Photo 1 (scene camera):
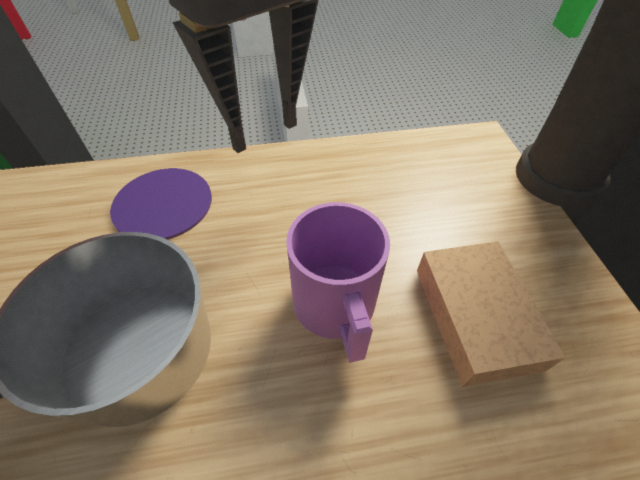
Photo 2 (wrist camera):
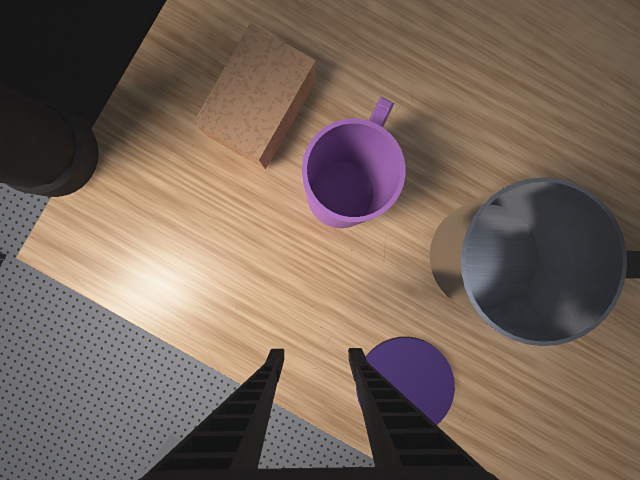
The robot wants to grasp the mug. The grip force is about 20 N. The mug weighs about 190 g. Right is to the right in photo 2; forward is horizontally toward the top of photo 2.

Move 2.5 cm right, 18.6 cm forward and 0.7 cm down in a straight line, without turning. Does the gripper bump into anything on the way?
Yes.
